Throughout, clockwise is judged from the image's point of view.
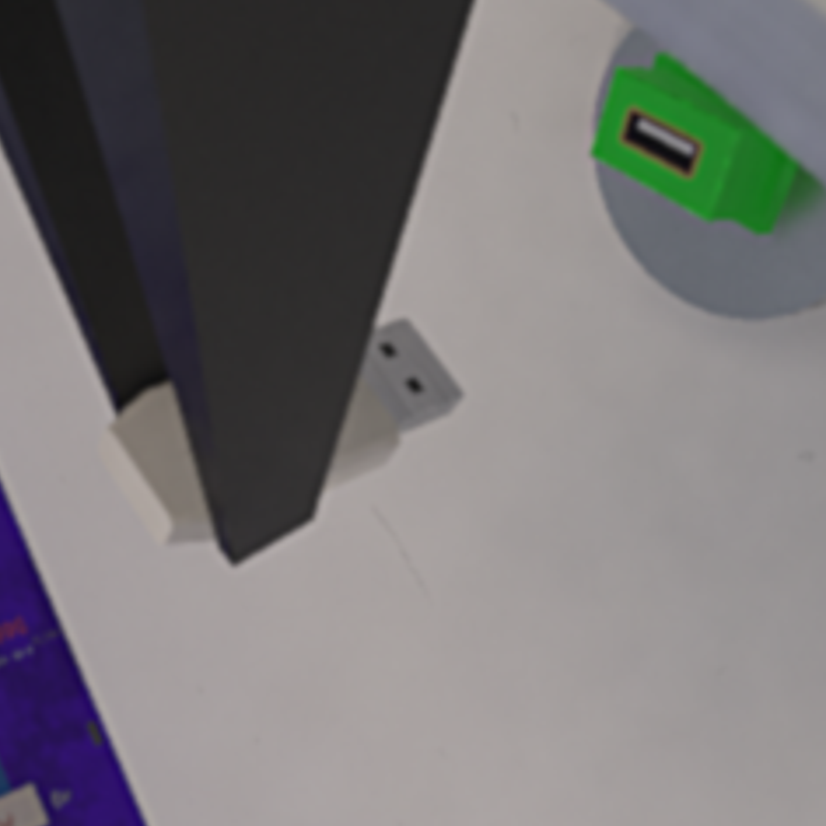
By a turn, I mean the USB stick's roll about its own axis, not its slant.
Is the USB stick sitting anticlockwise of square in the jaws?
No

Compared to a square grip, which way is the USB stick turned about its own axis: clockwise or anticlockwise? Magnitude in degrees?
Clockwise, 11°
